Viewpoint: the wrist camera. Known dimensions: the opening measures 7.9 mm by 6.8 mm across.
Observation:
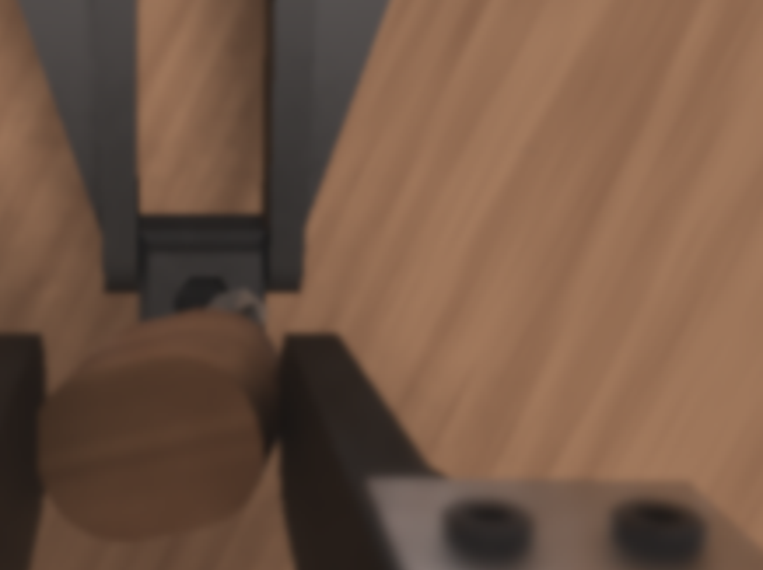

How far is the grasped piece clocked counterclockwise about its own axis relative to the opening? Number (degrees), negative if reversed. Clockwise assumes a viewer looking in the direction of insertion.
17
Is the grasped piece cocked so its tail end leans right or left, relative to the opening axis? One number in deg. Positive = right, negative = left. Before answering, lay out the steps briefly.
Tip at [239, 315]
30 mm back along its center line: [188, 389]
If it were straight, that would be at [257, 390]
The difference has a component of 68.8 px left
At about 10.6 px/mm, that's 68.8 / 10.6 = 6.5 mm
Its tail end leans asin(6.5 / 30) = 13° that way, so its tip points right
Final answer: -13
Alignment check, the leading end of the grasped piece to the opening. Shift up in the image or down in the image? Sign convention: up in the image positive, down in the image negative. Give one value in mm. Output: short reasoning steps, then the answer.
Tip at [239, 315], opening at [204, 303]
Gap along the axis ≈ 10.3 mm
Pushed straight in, it lands at [234, 296]
Its miss has a component of 7.6 px up in the image
Scale that way ≈ 7.89 px/mm
Offset = 7.6 / 7.89 = 1.0 mm
Final answer: -1.0
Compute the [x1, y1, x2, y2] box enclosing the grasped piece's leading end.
[212, 288, 267, 342]
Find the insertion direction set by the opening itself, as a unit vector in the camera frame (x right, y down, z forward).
[0.01, -0.18, 0.98]
